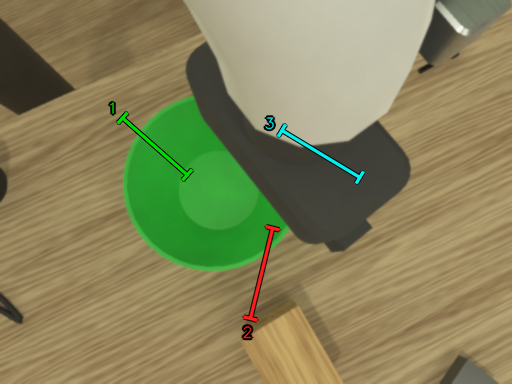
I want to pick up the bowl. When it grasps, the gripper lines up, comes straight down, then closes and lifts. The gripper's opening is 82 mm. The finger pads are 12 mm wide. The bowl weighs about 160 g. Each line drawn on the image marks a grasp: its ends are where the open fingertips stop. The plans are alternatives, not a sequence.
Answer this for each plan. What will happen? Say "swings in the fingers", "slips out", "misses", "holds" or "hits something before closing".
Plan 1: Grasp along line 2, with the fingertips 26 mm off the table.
hits something before closing
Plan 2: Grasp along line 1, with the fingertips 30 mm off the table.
swings in the fingers
